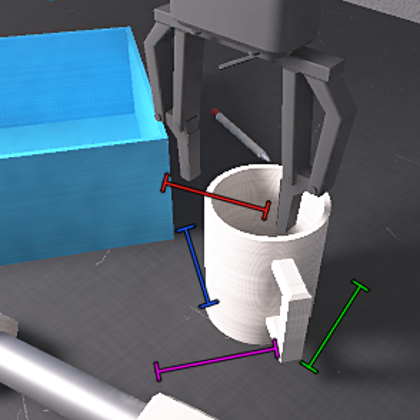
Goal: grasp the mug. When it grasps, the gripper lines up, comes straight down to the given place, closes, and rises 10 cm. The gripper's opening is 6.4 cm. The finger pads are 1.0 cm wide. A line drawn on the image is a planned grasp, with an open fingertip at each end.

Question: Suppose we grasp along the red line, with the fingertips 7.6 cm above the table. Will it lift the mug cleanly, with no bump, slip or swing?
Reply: Yes.
